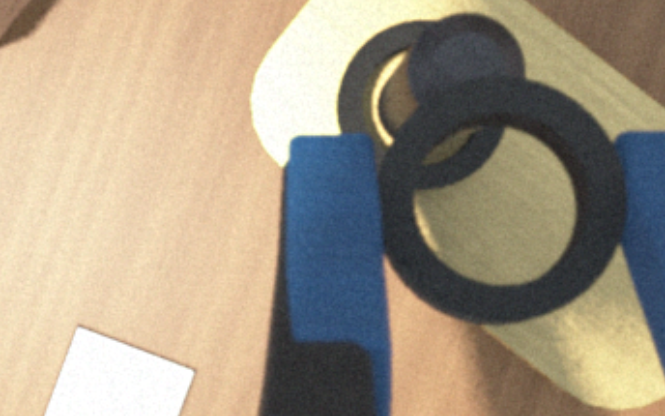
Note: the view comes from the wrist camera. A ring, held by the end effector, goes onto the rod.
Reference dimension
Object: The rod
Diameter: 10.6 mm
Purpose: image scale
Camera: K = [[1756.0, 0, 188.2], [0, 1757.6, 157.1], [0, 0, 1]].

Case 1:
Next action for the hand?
Swing the ring's back end 6° down in the image, pivoting on its leading end. Move the ring 1.8 mm left and 12.2 mm up in the image. Then push it straight on.
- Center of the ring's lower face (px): x=491, y=207
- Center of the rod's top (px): x=468, y=69
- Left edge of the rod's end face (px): x=431, y=69
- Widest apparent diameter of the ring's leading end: 238 px
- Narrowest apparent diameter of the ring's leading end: 231 px
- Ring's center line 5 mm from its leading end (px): x=498, y=201
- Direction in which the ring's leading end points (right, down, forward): [0.06, 0.13, 0.99]
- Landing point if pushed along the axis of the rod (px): x=490, y=207
